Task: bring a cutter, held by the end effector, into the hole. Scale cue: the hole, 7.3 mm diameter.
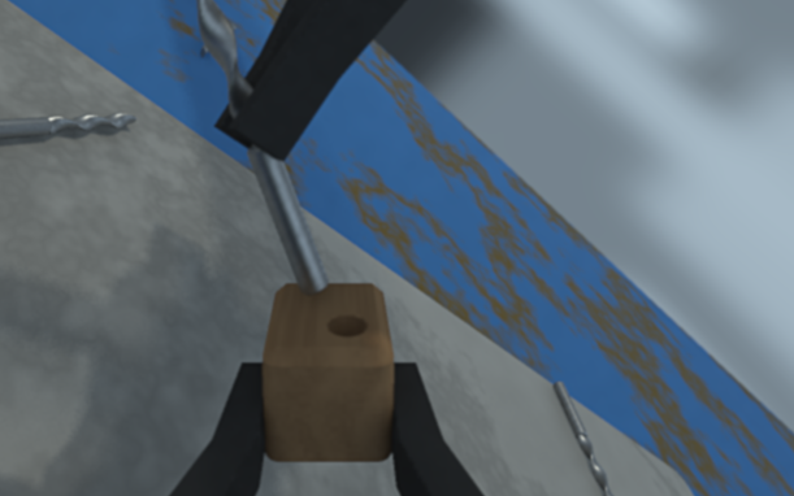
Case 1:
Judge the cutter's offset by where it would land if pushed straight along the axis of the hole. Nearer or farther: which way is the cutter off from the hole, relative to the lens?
Farther

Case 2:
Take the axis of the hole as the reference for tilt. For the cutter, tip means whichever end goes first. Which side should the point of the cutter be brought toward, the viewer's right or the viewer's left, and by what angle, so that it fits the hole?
The viewer's left, 19.3°

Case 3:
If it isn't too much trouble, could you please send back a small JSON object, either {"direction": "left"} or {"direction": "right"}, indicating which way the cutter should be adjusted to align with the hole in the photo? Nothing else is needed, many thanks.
{"direction": "right"}

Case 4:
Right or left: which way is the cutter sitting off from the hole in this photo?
left
